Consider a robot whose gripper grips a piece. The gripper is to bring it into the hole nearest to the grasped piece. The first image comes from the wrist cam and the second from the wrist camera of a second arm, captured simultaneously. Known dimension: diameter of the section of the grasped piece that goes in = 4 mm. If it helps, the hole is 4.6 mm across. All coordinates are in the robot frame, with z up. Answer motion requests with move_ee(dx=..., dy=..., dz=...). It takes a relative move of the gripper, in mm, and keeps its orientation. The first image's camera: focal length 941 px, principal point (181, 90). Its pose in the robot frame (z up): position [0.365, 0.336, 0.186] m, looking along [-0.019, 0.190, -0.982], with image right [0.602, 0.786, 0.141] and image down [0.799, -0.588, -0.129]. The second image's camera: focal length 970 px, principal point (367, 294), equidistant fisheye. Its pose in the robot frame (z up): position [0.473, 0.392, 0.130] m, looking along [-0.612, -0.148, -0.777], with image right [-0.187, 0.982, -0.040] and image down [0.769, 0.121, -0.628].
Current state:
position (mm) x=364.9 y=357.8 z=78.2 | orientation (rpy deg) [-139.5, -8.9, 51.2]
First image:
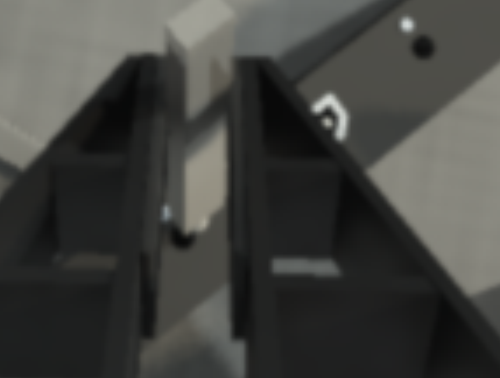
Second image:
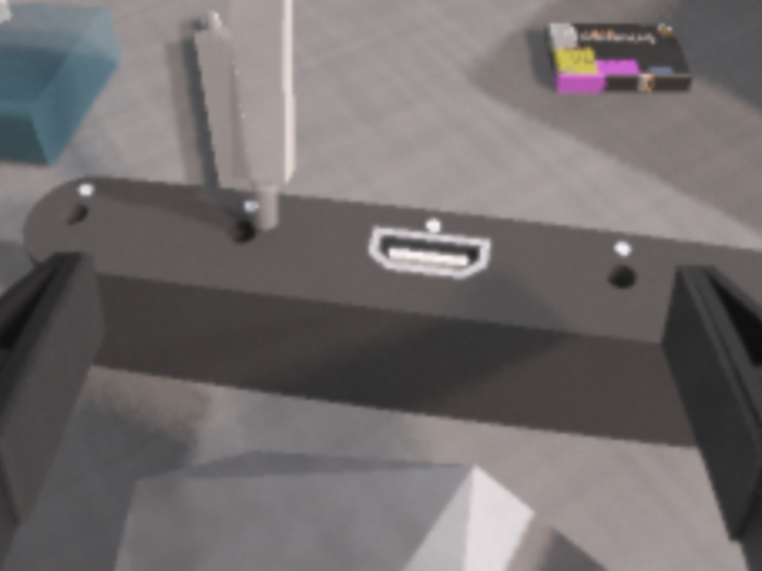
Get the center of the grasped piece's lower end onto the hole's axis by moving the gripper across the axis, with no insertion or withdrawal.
move_ee(dx=1.0, dy=-3.3, dz=0.0)
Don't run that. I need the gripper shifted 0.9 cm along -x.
move_ee(dx=-9.0, dy=0.0, dz=0.0)
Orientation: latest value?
[-139.5, -8.9, 51.2]
